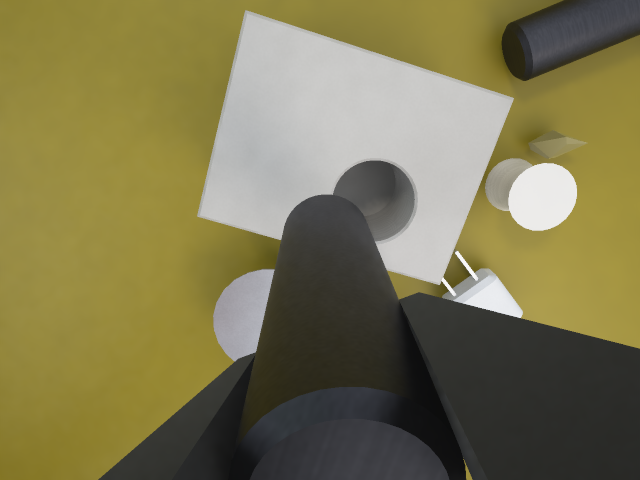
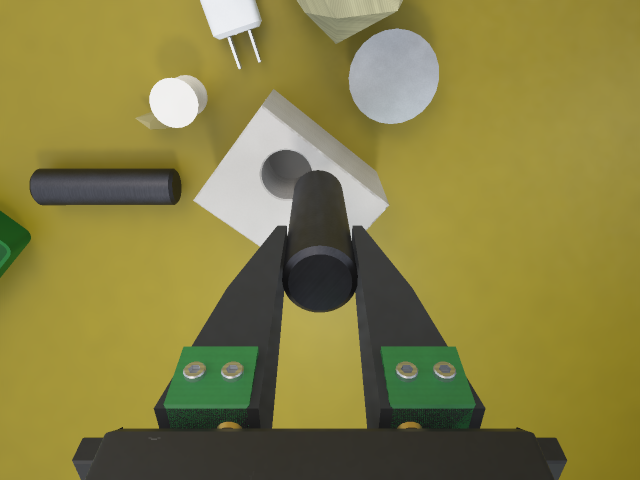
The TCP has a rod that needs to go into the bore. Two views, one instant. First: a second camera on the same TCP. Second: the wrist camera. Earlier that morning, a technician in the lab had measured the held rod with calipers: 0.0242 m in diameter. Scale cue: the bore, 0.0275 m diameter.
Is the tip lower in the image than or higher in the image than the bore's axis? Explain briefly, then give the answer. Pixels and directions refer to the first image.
Tip at (325, 234), bore at (373, 202)
Gap along the axis ≈ 23.1 mm
Pushed straight in, it lands at (324, 216)
Its miss has a component of 13.4 px toward the bottom of the picture
Scale that way ≈ 2.96 px/mm
Offset = 13.4 / 2.96 = 4.5 mm
=> Lower
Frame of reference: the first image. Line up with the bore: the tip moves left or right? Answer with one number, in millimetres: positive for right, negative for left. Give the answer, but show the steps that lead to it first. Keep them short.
Tip at (325, 234), bore at (373, 202)
Gap along the axis ≈ 23.1 mm
Pushed straight in, it lands at (324, 216)
Its miss has a component of 49.4 px left
Scale that way ≈ 3.02 px/mm
Offset = 49.4 / 3.02 = 16.4 mm
=> 16.4
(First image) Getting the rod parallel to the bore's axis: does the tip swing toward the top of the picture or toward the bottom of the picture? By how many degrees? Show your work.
Tip at (325, 234)
50 mm back along its center line: (332, 313)
If it were straight, that would be at (333, 307)
The difference has a component of 5.4 px toward the bottom of the picture
At about 5.03 px/mm, that's 5.4 / 5.03 = 1.1 mm
Its tail end leans asin(1.1 / 50) = 1° that way, so its tip points toward the top of the picture
=> 1° down
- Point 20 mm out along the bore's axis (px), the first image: (382, 216)
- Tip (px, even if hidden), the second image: (318, 192)
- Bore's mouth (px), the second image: (286, 175)
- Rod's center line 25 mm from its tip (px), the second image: (318, 210)
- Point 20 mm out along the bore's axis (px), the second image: (284, 187)
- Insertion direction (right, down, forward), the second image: [0.00, -0.42, 0.91]
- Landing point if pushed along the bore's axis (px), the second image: (318, 178)
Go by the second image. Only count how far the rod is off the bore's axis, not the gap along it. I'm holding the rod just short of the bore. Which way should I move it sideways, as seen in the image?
Left.
